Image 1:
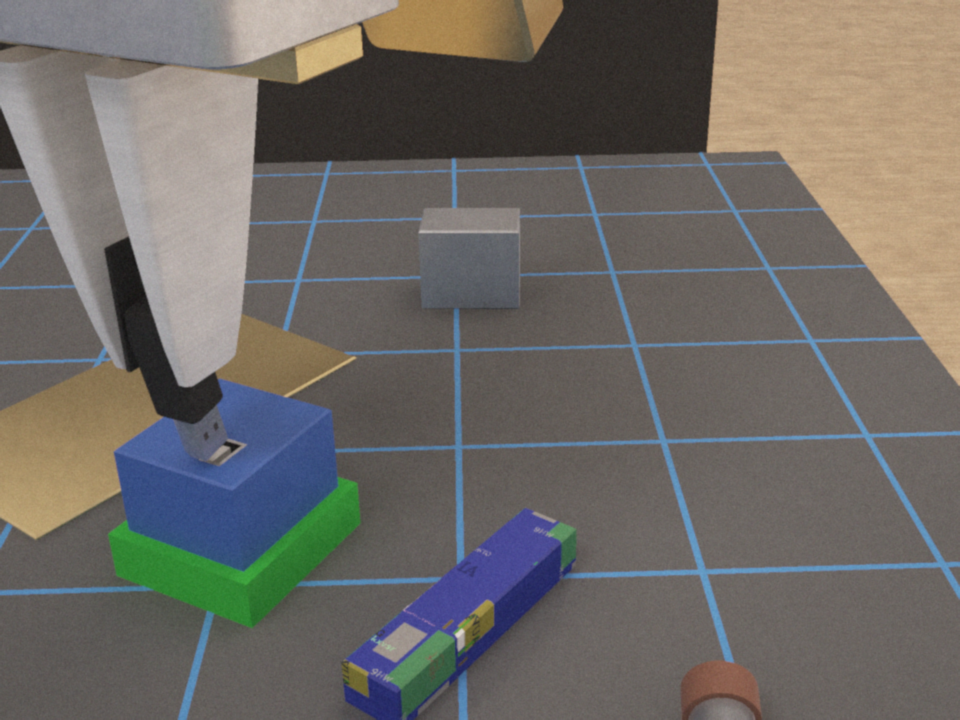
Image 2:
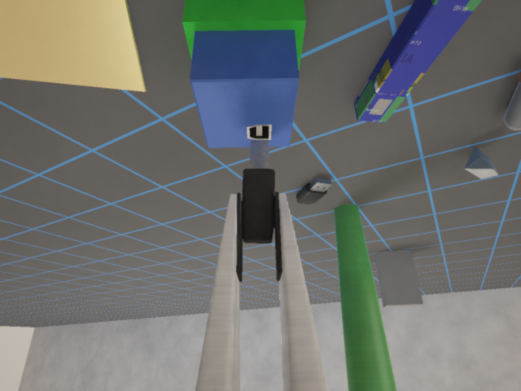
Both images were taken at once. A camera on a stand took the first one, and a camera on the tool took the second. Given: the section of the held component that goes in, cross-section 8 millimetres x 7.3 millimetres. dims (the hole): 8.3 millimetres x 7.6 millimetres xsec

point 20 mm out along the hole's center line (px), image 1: (206, 374)

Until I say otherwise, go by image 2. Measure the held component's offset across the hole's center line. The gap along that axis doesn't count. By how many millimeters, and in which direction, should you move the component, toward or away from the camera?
4 mm toward the camera
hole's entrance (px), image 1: (217, 450)
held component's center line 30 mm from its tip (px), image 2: (258, 218)
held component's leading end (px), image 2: (259, 144)

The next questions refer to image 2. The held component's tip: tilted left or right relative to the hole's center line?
right

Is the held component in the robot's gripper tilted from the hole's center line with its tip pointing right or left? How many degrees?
right, 2°
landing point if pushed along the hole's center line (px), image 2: (259, 138)

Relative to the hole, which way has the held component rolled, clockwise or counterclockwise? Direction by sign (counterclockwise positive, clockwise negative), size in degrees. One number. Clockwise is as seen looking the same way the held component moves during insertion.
0
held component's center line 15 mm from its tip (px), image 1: (186, 395)
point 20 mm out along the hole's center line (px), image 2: (260, 177)

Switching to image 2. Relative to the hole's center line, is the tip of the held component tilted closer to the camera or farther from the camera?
closer

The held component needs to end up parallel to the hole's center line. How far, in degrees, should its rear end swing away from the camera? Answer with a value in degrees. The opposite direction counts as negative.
-10
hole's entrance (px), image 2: (259, 132)

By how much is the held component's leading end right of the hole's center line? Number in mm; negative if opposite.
0

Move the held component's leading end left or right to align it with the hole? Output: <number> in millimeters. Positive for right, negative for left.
0
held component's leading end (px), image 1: (205, 447)
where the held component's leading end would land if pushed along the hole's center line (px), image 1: (206, 458)
